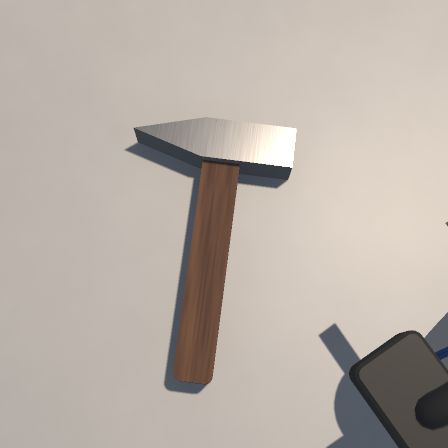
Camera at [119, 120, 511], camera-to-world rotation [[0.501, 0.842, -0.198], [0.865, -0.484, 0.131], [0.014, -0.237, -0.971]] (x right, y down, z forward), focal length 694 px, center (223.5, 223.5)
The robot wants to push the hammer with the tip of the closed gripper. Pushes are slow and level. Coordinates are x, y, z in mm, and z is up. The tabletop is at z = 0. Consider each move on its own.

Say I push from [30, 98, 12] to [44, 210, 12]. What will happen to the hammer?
It slides, and turns counterclockwise by about 50° (seen from above).

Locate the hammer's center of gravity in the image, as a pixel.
[227, 156]

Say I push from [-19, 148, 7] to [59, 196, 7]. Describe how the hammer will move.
It slides, and turns counterclockwise by about 40° (seen from above).

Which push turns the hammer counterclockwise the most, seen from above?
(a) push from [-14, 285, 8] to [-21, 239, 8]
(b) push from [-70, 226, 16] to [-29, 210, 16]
(b)
